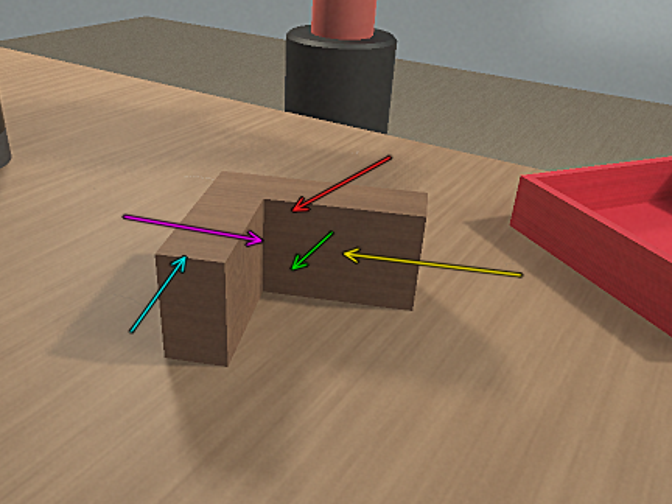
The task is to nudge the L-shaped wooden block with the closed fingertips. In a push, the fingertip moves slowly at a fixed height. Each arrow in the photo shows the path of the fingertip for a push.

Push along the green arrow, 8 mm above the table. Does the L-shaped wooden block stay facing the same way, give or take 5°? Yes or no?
Yes
